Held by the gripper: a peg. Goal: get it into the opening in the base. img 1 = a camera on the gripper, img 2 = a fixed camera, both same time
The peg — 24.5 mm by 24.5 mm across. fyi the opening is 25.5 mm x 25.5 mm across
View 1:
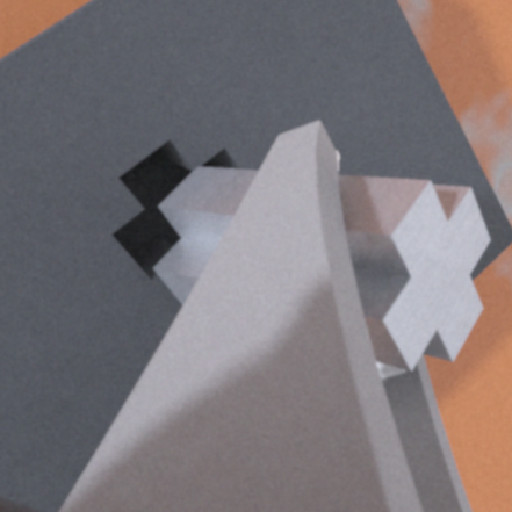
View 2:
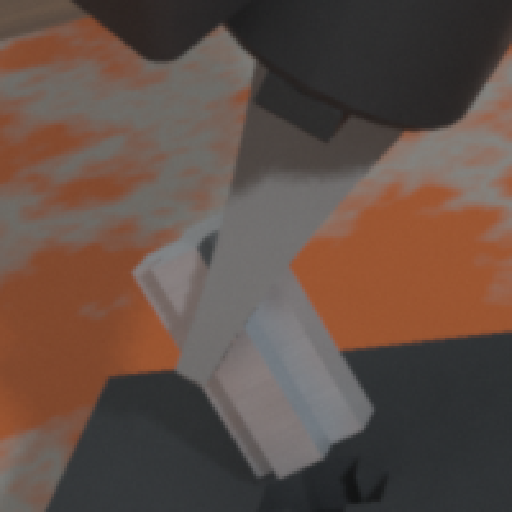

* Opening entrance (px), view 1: [188, 213]
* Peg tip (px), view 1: [215, 239]
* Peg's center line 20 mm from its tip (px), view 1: [296, 252]
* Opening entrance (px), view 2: [323, 492]
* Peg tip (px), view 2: [316, 443]
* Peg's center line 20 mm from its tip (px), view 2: [264, 358]
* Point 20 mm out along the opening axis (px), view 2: [299, 407]
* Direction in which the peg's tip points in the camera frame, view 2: [0.46, 0.82, 0.32]
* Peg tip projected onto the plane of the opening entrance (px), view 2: [326, 480]
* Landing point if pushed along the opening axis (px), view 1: [201, 229]
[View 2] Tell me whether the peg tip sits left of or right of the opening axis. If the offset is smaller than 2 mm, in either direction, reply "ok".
ok
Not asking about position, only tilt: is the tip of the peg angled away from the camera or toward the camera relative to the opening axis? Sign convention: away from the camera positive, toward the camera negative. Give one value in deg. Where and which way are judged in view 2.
-15
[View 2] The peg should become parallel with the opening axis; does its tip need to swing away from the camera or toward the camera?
Away
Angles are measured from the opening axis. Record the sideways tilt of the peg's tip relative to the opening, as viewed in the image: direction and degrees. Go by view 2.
Right, 15°
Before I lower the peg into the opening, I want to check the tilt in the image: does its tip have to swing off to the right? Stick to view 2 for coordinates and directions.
No
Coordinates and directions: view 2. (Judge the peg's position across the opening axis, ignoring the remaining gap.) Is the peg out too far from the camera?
Yes
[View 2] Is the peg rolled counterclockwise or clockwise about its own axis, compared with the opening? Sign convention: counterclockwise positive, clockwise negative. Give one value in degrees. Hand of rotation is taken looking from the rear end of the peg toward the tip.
0
